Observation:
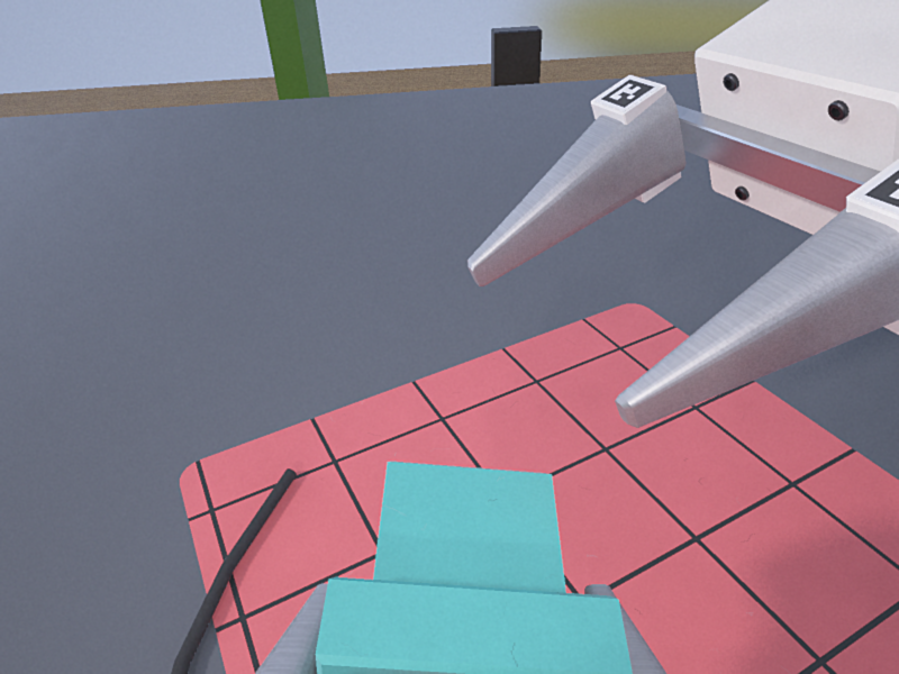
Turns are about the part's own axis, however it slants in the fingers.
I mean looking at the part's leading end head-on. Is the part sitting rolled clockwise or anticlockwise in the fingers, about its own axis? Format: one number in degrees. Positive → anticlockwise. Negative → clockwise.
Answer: 8
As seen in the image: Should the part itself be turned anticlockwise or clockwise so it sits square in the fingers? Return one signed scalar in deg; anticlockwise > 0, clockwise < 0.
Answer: 8
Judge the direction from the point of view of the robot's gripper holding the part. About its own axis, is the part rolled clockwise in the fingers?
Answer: yes
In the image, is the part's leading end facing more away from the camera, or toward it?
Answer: away
